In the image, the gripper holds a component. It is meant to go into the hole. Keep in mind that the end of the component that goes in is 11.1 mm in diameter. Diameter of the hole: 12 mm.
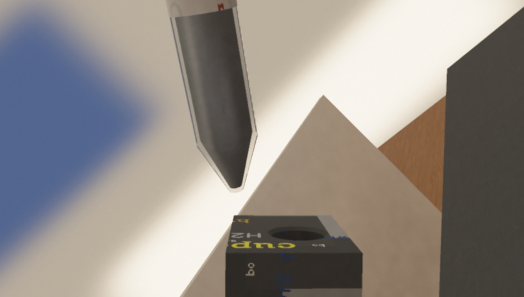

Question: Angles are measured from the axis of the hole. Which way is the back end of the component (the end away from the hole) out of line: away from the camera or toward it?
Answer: Toward it
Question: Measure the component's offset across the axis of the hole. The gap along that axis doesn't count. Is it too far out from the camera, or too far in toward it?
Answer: Too far in toward the camera, 16.8 mm.
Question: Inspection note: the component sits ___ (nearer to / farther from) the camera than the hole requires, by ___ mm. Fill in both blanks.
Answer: Nearer to, 16.8 mm
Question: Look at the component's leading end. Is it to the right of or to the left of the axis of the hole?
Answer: left
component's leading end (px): [236, 189]
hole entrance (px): [297, 233]
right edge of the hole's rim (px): [324, 233]
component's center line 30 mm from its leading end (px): [205, 25]
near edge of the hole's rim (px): [299, 239]
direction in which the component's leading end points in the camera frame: [0.15, 0.92, 0.35]
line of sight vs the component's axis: 65 deg
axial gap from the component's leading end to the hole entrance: 12.0 mm
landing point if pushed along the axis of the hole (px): [236, 253]
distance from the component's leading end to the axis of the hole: 20.9 mm
